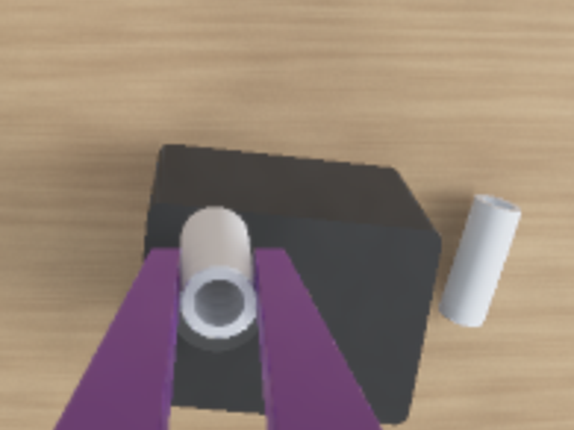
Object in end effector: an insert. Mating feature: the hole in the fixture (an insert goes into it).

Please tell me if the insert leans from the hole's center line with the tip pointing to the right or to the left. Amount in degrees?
Left, 1°
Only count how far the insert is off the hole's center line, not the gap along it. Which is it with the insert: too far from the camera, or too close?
Too close to the camera, 13.5 mm.
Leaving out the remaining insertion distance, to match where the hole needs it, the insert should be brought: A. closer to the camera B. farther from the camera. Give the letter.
B
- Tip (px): (214, 238)
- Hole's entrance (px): (217, 307)
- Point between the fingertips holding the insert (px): (217, 261)
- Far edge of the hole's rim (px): (217, 338)
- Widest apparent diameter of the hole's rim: 69 px
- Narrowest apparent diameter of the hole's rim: 63 px
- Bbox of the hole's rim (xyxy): [182, 275, 251, 338]
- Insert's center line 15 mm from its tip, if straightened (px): (215, 270)
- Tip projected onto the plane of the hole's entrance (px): (214, 234)
